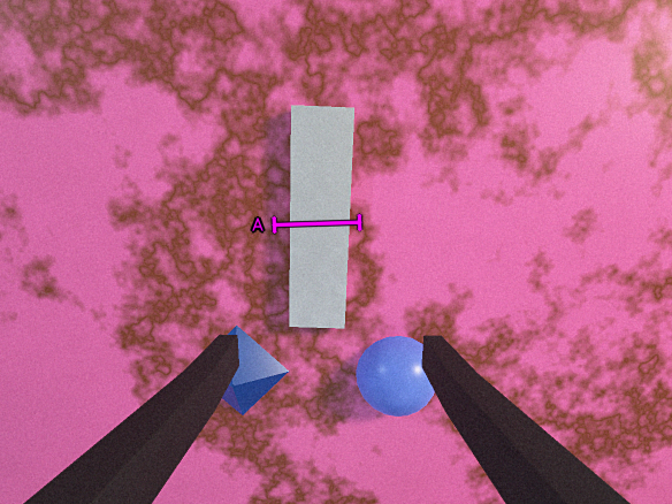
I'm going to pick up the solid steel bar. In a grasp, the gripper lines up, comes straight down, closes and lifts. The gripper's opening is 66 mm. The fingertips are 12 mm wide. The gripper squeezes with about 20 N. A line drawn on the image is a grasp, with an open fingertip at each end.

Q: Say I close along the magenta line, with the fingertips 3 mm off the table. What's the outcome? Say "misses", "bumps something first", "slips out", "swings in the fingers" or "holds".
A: holds
